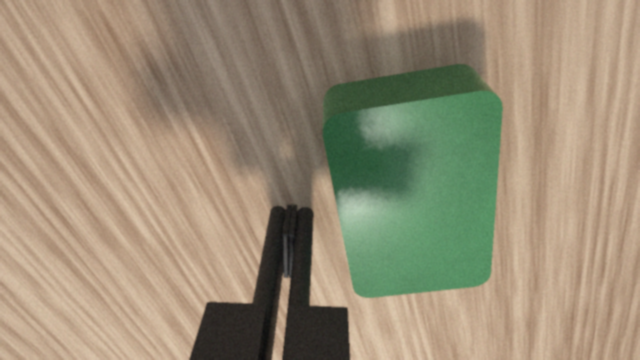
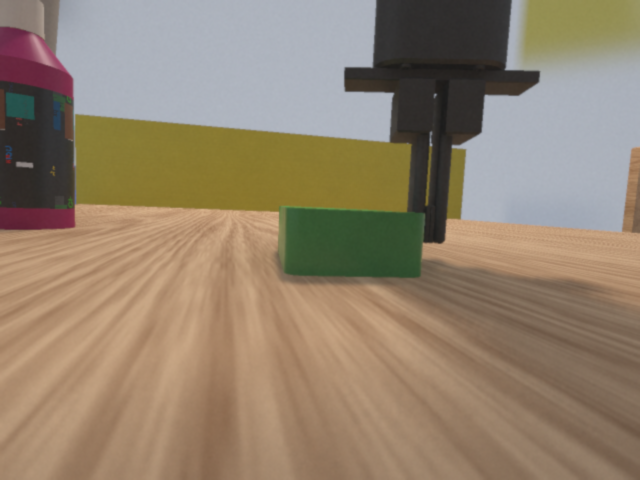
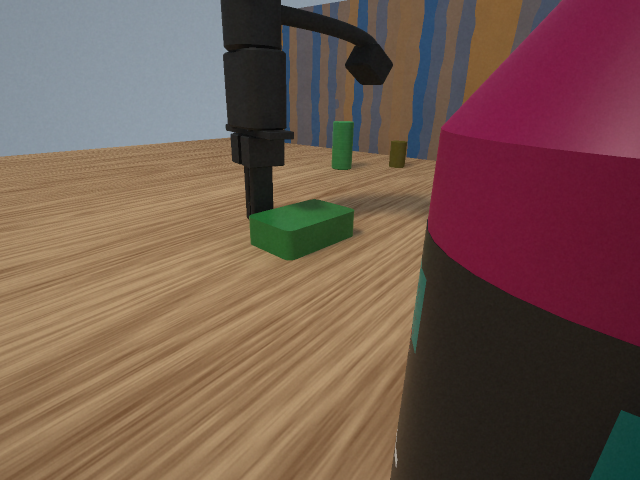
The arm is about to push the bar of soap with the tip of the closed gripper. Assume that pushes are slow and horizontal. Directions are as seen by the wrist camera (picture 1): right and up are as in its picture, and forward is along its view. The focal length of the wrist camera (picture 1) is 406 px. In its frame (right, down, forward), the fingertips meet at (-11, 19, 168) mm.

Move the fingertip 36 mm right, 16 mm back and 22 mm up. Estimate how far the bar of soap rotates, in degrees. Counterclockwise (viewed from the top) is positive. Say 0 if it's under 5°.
-16

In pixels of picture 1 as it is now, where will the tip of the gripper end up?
(386, 170)

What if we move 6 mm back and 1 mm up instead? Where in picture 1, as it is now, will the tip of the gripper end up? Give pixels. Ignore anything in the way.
(291, 225)

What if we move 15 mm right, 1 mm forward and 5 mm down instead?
(329, 236)
